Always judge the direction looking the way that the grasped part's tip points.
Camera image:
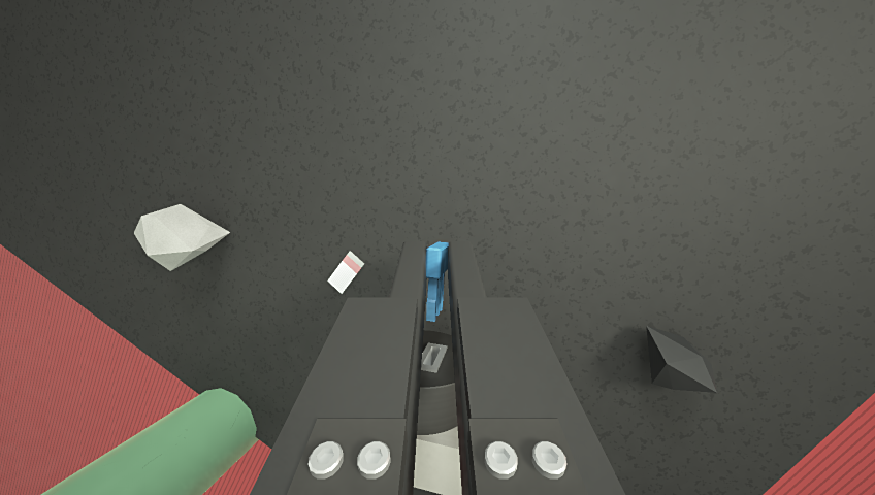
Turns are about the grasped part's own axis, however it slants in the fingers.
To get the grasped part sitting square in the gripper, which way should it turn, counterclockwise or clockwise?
counterclockwise

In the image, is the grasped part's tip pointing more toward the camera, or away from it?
away
